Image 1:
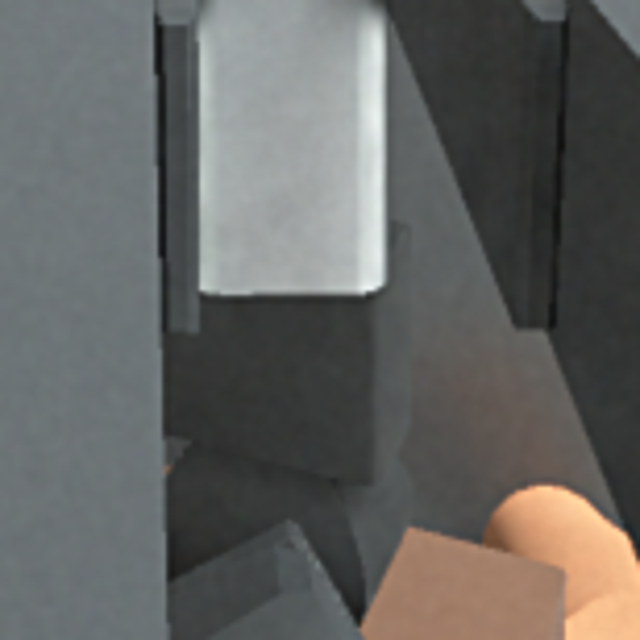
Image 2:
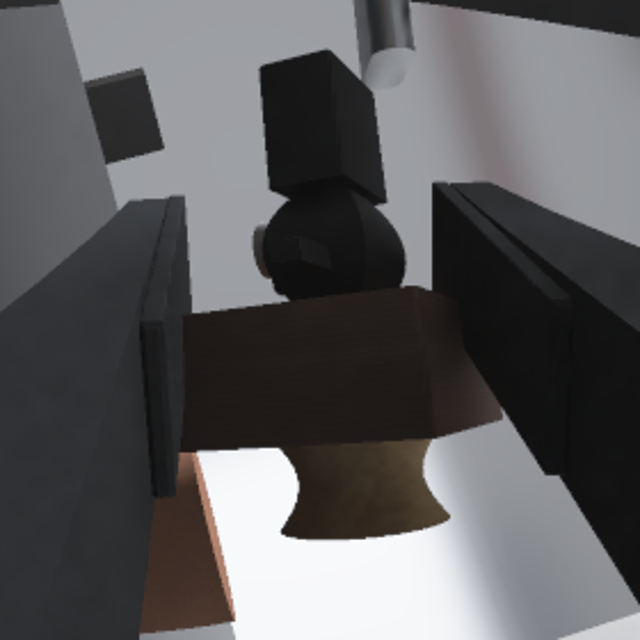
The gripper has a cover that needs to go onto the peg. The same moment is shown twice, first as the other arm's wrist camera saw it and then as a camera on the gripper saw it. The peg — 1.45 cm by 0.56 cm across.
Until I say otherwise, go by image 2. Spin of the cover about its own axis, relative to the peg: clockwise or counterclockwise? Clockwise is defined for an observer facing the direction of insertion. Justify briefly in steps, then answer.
Across its leading end, its midline runs from [285, 87] to [353, 71]
Matched to the peg, that would run from [282, 82] to [355, 77]
So it's rolled about 25° counterclockwise
Answer: counterclockwise
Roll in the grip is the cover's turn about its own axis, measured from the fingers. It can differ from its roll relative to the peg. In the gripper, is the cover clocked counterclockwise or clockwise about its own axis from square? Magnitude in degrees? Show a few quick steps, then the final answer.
Across its leading end, its midline runs from [285, 87] to [353, 71]
Square in the fingers, that would run from [282, 82] to [355, 77]
So it's rolled about 25° counterclockwise
Answer: 25° counterclockwise
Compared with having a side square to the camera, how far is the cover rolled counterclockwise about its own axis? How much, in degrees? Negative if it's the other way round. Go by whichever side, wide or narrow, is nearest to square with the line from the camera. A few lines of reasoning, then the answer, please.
Across its leading end, its midline runs from [285, 87] to [353, 71]
Square to the camera, that would run from [282, 83] to [355, 75]
So it's rolled about 18° counterclockwise
Answer: 18
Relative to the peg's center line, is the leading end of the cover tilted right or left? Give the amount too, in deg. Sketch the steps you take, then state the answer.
Leading end at [318, 79]
50 mm back along its center line: [361, 481]
If it were straight, that would be at [352, 481]
The difference has a component of 8.9 px right
At about 8.68 px/mm, that's 8.9 / 8.68 = 1.0 mm
Its tail end leans asin(1.0 / 50) = 1° that way, so its leading end points left
Answer: 1° left
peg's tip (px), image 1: [285, 273]
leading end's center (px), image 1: [278, 226]
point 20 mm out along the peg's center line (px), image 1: [286, 538]
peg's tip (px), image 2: [387, 70]
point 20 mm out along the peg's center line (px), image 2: [403, 217]
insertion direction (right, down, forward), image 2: [-0.05, -0.96, 0.28]
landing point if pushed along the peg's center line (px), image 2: [318, 74]
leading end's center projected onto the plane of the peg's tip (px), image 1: [278, 216]
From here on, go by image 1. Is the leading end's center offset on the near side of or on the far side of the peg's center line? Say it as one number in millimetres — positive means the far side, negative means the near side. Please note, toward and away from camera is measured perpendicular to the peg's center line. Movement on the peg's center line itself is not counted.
9.1
